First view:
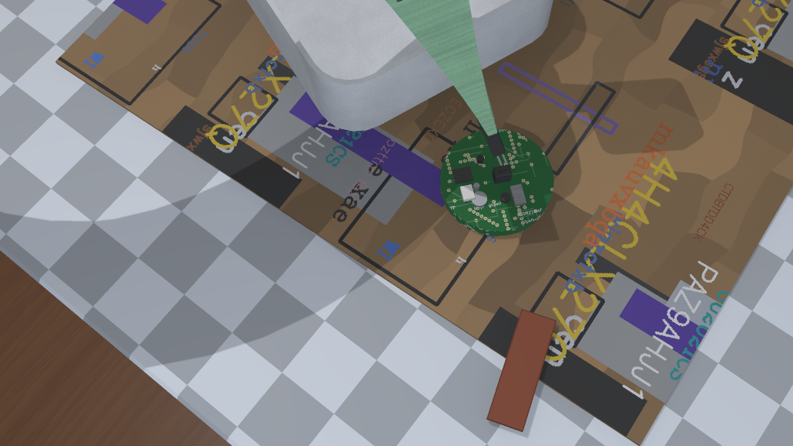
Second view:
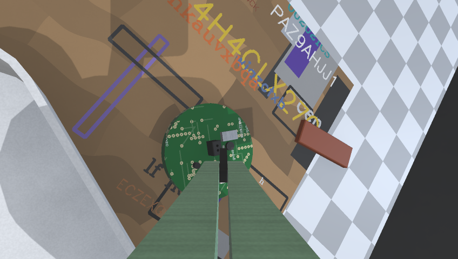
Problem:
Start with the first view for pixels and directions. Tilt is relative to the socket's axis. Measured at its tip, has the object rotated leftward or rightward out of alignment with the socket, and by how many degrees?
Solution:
Rightward, 26°
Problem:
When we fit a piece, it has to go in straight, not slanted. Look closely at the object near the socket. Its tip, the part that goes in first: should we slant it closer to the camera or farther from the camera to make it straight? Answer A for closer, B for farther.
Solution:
B
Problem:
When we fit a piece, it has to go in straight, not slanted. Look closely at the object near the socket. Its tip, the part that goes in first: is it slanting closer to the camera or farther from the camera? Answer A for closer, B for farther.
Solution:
A
